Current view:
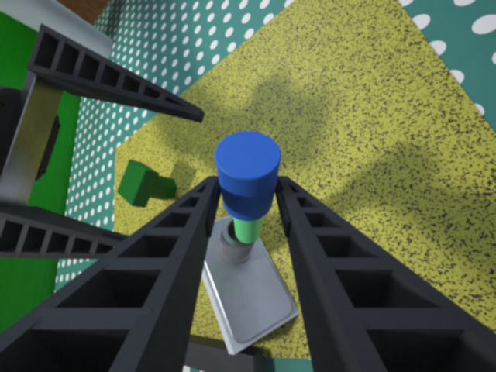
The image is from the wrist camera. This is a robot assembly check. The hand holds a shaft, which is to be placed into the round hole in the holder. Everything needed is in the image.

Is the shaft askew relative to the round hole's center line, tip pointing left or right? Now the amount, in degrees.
9° right
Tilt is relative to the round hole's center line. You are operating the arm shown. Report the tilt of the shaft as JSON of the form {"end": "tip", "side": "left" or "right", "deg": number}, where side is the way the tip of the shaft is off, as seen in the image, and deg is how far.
{"end": "tip", "side": "right", "deg": 9}
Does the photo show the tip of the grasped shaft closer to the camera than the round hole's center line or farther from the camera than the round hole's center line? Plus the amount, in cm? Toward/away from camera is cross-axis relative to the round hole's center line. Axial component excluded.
0.36 cm closer
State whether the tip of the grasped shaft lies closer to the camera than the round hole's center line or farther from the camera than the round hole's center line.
Closer
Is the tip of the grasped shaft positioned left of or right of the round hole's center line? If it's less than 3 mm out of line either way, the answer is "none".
Right
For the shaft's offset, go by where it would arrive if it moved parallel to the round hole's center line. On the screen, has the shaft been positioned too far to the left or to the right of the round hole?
It has been positioned too far to the right.
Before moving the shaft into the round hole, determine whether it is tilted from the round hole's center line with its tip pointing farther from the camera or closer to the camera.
Farther
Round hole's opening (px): [240, 229]
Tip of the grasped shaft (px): [247, 231]
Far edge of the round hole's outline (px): [244, 219]
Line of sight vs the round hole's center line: 27°
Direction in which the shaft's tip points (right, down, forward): [0.00, 0.57, 0.82]
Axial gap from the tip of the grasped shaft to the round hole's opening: 0.89 cm
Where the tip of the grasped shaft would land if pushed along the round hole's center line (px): [245, 236]
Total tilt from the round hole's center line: 10°
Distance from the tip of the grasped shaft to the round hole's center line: 0.65 cm
